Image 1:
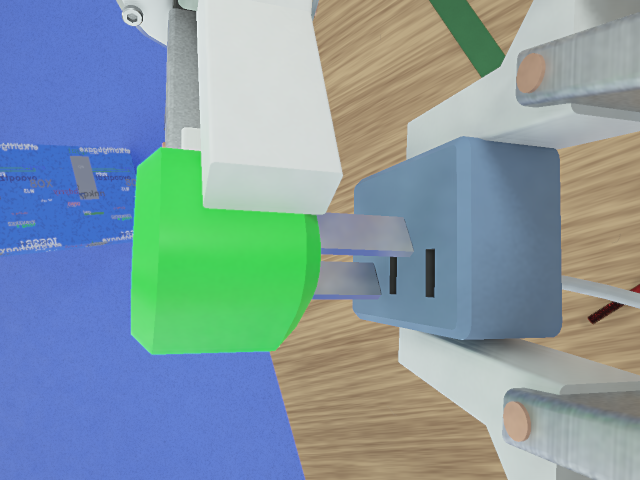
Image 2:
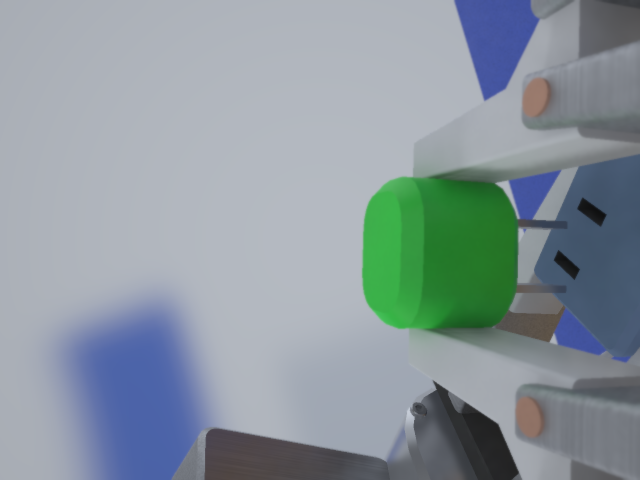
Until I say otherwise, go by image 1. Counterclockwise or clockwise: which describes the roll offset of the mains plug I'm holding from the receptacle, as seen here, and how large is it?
Counterclockwise, 32°.

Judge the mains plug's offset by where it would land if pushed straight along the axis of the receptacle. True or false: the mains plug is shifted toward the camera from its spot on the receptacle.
True

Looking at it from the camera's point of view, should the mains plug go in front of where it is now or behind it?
behind

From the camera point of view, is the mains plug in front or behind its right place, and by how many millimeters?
In front, 3.3 mm

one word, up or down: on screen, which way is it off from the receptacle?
up

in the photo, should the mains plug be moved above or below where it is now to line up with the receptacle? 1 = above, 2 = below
2

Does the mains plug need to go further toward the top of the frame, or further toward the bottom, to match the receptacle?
Further toward the bottom
